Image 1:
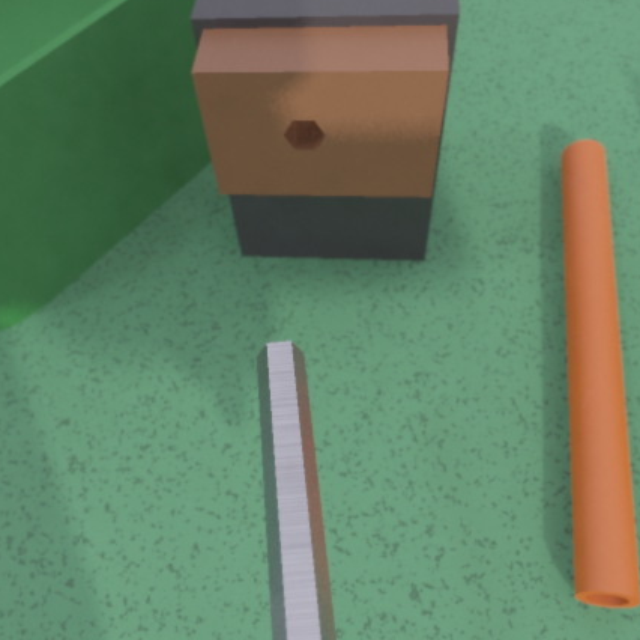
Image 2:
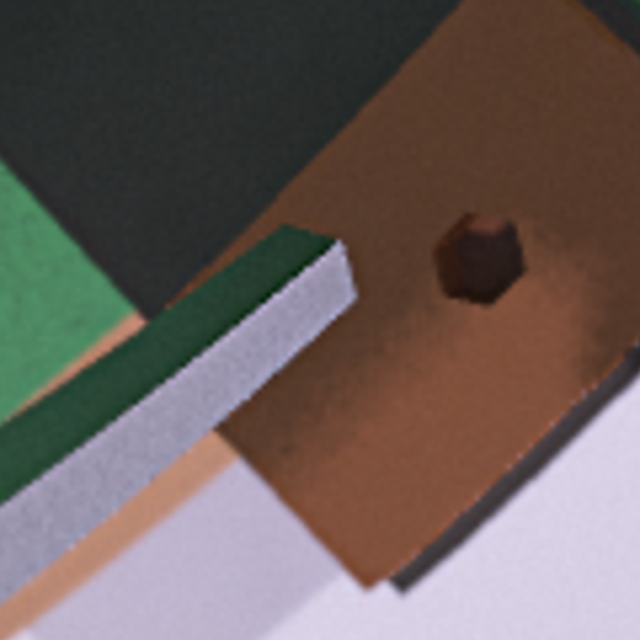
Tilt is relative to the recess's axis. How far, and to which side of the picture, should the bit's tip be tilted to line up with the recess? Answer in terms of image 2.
4° to the left
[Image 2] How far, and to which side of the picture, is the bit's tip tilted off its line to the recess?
4° to the right
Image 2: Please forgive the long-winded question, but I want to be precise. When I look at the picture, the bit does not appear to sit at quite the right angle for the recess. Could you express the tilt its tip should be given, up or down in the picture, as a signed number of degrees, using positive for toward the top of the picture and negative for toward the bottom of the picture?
-12°
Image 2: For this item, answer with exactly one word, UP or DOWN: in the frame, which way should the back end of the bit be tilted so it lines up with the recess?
UP
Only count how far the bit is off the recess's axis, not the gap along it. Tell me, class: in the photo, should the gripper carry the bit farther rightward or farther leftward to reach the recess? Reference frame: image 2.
It should carry it farther rightward.
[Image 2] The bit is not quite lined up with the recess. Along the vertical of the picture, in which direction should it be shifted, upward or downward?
Downward
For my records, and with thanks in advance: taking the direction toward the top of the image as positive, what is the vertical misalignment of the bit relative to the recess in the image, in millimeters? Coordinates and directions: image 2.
+1 mm
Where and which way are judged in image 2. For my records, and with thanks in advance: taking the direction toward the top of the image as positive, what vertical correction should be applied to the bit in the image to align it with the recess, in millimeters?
-1 mm
